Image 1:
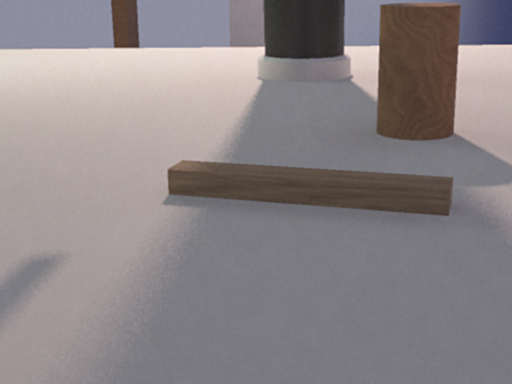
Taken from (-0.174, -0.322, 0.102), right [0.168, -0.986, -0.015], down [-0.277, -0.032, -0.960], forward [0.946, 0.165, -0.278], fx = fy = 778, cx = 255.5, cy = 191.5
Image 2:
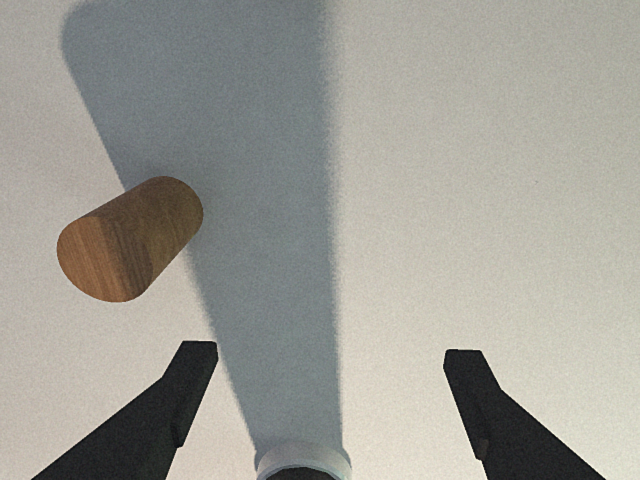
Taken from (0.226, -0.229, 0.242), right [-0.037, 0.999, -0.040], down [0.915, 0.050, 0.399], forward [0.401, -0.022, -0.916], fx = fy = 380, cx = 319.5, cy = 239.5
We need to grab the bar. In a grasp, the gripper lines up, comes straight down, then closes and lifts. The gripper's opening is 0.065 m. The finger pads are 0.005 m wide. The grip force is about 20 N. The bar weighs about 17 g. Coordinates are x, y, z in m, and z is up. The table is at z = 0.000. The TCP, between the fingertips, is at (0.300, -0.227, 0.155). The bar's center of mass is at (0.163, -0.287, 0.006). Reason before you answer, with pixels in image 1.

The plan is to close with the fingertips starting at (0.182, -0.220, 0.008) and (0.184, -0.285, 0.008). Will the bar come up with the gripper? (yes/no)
Open fingertips: (174, 168) and (307, 170)
Their height above the table: 0.008 m
Way in: clear.
The fingers overlap it by 0.005 m from their tips.
They only catch its edge, so the first finger pushes it aside.
Answer: no
